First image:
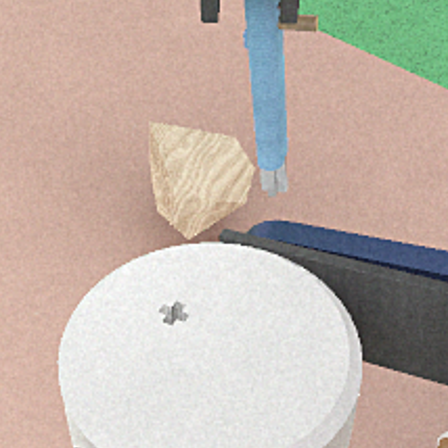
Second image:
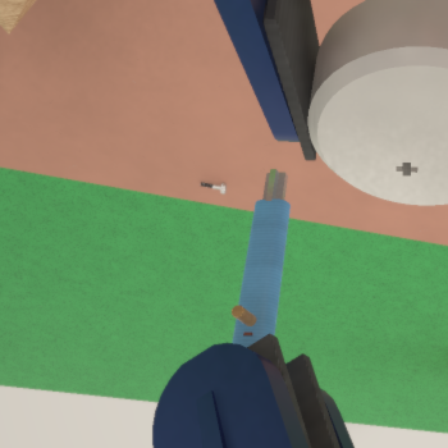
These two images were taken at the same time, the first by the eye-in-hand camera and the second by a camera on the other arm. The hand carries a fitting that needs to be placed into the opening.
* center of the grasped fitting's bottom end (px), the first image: [274, 189]
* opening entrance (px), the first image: [174, 313]
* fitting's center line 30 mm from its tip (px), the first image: [264, 26]
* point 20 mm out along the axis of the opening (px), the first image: [168, 221]
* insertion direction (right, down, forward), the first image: [0.01, 0.66, 0.75]
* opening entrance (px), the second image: [406, 169]
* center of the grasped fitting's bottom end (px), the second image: [277, 174]
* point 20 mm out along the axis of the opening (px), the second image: [401, 252]
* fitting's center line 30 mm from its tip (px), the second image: [256, 319]
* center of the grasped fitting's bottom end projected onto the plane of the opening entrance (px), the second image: [281, 147]
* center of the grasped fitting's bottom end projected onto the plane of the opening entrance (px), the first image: [273, 217]
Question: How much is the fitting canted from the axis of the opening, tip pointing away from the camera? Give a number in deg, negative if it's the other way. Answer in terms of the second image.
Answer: -6
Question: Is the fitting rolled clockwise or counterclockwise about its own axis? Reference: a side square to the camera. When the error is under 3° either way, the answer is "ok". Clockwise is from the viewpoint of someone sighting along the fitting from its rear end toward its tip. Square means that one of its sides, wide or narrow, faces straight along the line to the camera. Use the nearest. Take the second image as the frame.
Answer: counterclockwise
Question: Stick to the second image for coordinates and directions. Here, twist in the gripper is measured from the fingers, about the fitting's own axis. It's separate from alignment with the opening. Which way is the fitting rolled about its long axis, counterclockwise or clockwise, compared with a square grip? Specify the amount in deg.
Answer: clockwise, 13°
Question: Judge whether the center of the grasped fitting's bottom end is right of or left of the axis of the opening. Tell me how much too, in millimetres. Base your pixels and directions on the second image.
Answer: left, 26 mm
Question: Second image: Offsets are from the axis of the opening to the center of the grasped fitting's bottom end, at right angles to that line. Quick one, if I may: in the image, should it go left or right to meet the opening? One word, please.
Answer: right
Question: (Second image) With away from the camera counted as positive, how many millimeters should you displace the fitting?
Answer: 1 mm
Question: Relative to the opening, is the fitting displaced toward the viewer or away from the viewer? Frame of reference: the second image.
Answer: Toward the viewer
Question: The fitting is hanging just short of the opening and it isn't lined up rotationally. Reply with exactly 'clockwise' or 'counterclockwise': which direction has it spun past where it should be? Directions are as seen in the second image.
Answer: counterclockwise
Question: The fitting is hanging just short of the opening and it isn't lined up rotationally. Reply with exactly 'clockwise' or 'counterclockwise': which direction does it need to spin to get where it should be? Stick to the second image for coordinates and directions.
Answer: clockwise
